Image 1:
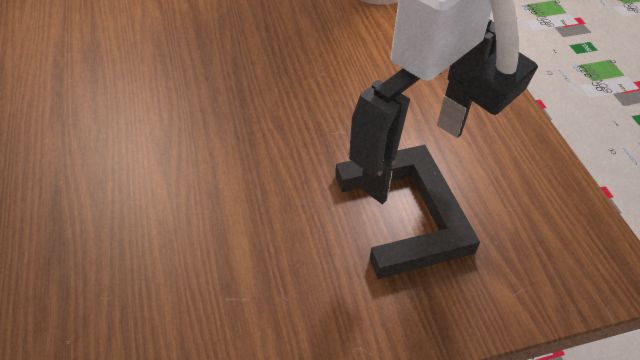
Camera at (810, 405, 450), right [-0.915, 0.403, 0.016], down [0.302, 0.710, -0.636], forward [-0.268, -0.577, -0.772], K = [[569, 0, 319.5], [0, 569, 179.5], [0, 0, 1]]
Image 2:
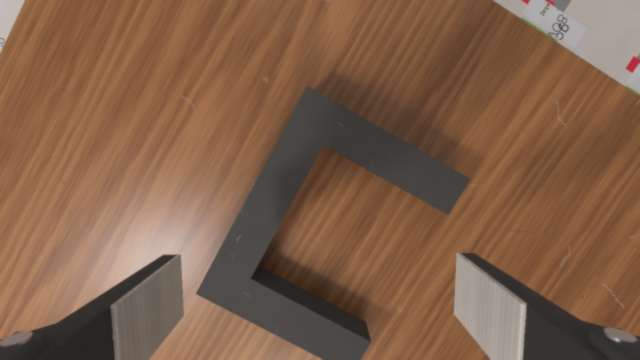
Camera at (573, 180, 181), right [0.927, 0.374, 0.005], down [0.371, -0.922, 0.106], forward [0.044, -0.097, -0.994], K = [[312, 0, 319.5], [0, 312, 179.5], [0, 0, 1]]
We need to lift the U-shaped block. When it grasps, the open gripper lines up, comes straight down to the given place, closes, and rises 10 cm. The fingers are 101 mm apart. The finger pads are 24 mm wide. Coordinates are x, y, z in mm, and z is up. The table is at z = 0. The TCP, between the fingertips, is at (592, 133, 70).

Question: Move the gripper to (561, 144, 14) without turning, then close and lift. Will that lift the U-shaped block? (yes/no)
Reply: yes
